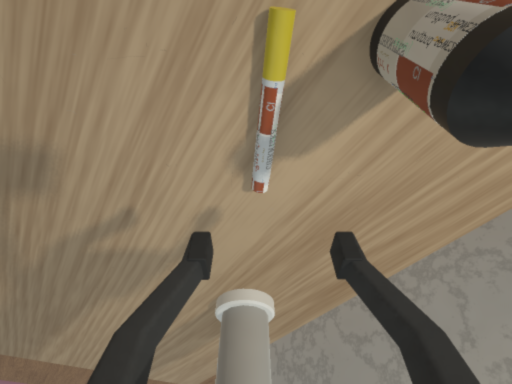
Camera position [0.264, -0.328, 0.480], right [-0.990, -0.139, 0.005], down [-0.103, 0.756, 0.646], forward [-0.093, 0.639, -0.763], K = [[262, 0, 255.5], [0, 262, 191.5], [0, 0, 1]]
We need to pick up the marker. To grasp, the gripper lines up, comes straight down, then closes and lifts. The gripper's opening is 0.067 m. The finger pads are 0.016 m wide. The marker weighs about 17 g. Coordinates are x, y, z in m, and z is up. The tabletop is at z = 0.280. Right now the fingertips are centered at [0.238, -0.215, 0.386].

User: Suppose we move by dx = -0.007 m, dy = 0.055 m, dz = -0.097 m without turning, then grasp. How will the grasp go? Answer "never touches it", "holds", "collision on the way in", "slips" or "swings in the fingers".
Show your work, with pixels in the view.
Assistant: Open fingertips: [230, 200] and [298, 200]
Their height above the table: 0.010 m
Way in: clear.
Between the pads: nothing. They close 0.006 m to the side of it.
Answer: never touches it
